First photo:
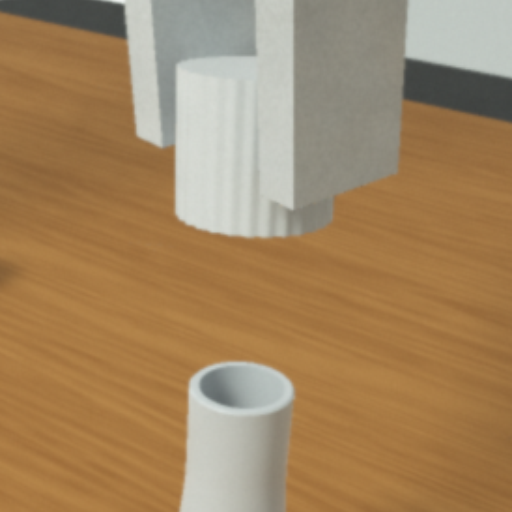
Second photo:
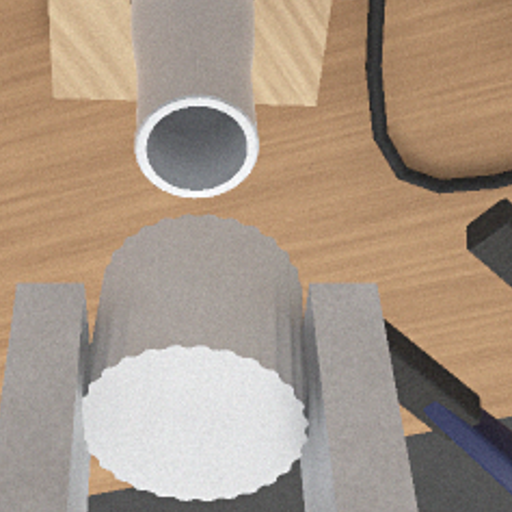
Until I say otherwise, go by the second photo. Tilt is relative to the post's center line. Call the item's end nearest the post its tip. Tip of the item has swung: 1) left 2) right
2
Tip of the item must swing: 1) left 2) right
1
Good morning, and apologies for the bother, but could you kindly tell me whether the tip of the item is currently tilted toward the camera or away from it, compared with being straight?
Away
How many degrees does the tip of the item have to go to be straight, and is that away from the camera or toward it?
2°, toward the camera
